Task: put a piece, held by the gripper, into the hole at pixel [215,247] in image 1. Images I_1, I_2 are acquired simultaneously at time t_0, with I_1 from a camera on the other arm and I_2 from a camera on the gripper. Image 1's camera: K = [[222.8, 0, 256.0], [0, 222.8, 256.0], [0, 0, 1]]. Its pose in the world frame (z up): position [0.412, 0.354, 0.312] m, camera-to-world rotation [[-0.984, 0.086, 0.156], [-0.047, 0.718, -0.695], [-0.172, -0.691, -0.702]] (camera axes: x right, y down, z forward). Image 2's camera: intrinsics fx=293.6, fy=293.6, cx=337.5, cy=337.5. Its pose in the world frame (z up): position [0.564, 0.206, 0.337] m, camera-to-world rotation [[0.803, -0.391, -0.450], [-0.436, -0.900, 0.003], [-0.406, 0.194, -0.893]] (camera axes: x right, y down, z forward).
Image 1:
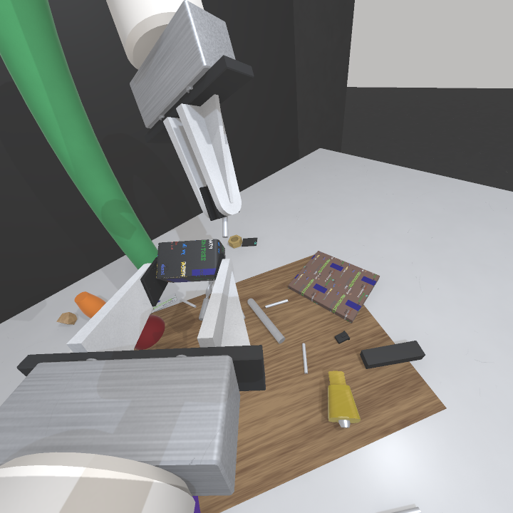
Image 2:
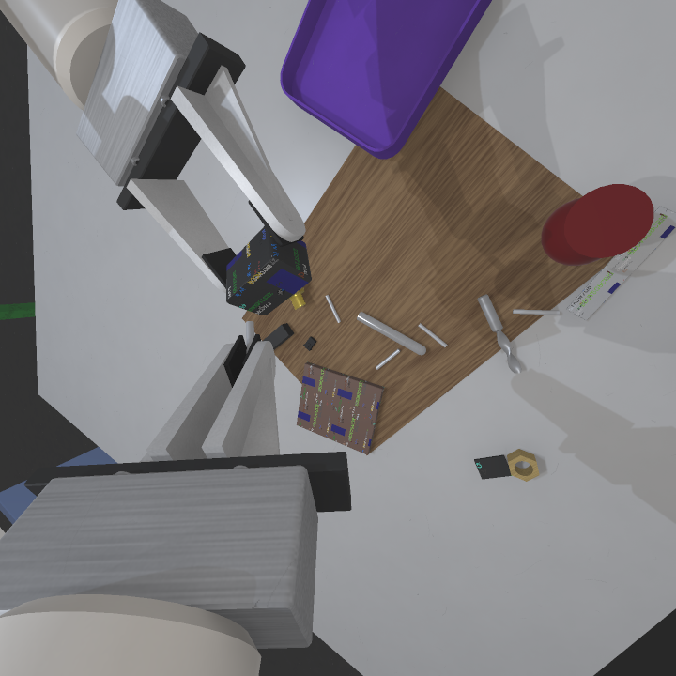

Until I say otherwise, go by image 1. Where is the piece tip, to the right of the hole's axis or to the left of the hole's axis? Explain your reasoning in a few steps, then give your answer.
Tip at (225, 237), hole at (215, 247)
Gap along the axis ≈ 6.3 mm
Pushed straight in, it lands at (225, 245)
Its miss has a component of 9.7 px to the right
Scale that way ≈ 1.42 px/mm
Offset = 9.7 / 1.42 = 6.8 mm
So: Right

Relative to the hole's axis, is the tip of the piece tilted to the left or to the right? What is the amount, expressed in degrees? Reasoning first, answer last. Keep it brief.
Tip at (225, 237)
10 mm back along its center line: (225, 224)
If it were straight, that would be at (225, 224)
The difference has a component of 0.0 px to the right
At about 1.39 px/mm, that's 0.0 / 1.39 = 0.0 mm
Its tail end leans asin(0.0 / 10) = 0° that way
So: 0 degrees

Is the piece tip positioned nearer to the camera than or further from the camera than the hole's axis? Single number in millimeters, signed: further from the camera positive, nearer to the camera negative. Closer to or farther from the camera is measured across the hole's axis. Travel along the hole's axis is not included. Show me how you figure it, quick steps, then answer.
Image 1: tip at (225, 237), hole at (215, 247)
Image 2: tip at (249, 323), hole at (261, 308)
Let g be the gap along the axis, d the offset away from image 1's camera, and s the offset to the right in image 1
s ≈ 6.8 mm
In image 1 it looks 7.2 mm out along the axis: 0.96 g - 0.29 d + 0.01 s = 7.2
In image 2 it looks -6.4 mm across the axis (right is positive): 0.91 d - 0.42 s = -6.4
Solving: g = 6.3 mm, d = -3.9 mm
So: -3.9

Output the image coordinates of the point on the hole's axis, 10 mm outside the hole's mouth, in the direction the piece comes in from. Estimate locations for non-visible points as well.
(215, 234)

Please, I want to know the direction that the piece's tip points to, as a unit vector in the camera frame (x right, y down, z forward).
[0.05, 0.97, -0.24]

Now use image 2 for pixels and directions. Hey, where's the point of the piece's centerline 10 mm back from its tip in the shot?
(250, 339)

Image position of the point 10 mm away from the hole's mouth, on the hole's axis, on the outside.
(262, 323)

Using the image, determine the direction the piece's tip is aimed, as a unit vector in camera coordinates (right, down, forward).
[-0.17, -0.87, 0.46]

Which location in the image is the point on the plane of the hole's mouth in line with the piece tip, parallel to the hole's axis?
(249, 313)

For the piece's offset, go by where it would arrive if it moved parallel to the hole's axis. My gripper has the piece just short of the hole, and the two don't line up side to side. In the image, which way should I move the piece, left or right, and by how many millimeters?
Right, 6.3 mm

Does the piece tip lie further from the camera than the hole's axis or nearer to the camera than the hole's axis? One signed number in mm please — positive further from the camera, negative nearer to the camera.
+4.7

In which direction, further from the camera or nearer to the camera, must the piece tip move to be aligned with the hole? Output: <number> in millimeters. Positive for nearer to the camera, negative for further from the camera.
+4.7
